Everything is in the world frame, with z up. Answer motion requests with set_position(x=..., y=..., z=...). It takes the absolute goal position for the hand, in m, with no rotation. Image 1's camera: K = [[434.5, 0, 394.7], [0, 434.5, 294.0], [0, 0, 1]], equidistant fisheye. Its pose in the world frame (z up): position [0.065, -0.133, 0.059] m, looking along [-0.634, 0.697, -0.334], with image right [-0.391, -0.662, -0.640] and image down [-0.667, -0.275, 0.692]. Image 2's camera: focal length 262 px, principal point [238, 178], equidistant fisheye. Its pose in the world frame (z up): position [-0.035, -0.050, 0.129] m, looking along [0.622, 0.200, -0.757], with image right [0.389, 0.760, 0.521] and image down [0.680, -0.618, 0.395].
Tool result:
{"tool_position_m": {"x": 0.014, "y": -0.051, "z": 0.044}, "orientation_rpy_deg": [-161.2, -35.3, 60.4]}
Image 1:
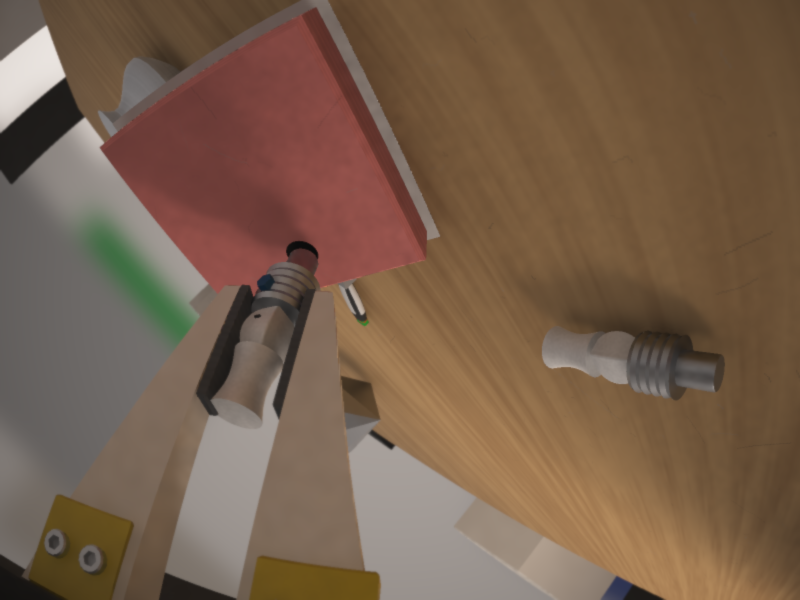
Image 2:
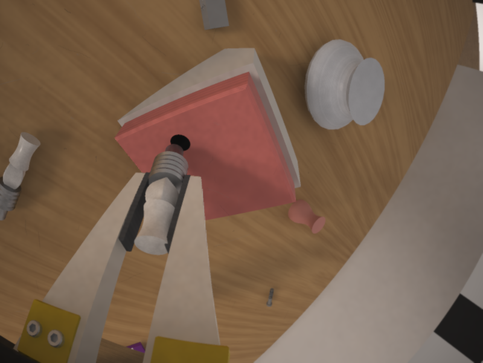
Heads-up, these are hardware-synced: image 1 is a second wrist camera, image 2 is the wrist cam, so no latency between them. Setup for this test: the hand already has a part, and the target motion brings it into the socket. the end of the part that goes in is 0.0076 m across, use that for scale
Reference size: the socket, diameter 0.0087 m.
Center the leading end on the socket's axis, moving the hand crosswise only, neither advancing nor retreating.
set_position(x=0.013, y=-0.049, z=0.045)
